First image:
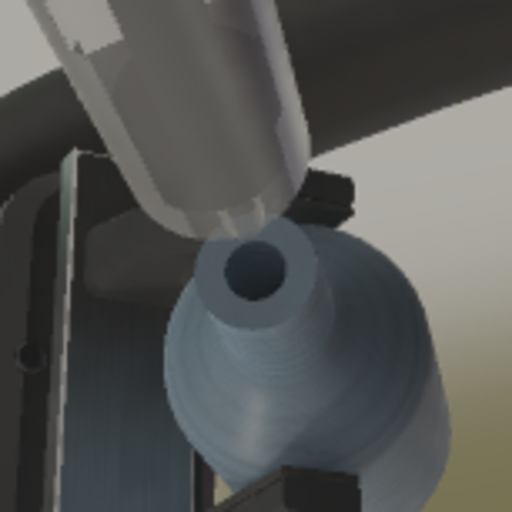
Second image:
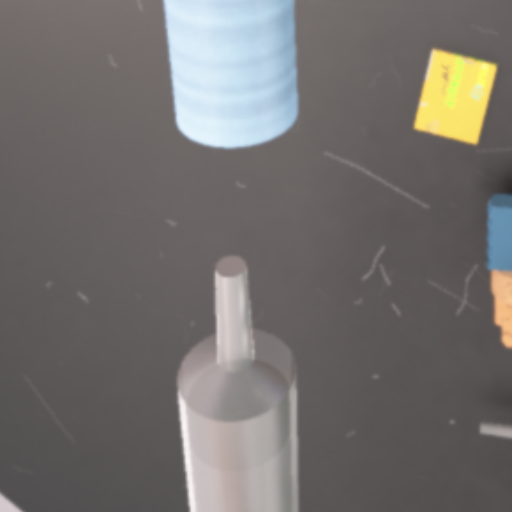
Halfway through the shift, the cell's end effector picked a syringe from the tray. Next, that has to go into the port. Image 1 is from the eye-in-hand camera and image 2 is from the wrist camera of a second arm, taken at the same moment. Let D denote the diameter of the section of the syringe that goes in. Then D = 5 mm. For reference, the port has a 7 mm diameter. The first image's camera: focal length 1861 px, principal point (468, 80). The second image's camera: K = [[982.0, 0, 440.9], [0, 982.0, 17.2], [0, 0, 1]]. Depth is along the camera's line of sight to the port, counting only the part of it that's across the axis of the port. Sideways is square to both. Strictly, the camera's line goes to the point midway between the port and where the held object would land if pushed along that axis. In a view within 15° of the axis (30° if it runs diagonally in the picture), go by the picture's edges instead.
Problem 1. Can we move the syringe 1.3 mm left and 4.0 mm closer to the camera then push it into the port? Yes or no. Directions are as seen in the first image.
No. That move goes the wrong way. Swing the syringe's tail end 2.0 degrees farther from the camera, pivoting on its tip. Move the syringe 1.3 mm left and 4.0 mm farther from the camera. Then guide it straight in.
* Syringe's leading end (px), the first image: (245, 220)
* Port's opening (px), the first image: (255, 270)
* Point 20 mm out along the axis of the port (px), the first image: (226, 211)
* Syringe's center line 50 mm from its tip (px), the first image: (162, 14)
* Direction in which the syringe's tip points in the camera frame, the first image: [0.01, 0.37, 0.93]
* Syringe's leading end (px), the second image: (230, 266)
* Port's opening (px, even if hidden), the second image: (237, 112)
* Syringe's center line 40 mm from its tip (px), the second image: (242, 464)
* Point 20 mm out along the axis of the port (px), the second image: (247, 247)
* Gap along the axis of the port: 25.9 mm
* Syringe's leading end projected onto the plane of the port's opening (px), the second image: (217, 98)
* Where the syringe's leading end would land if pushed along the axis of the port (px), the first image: (281, 295)
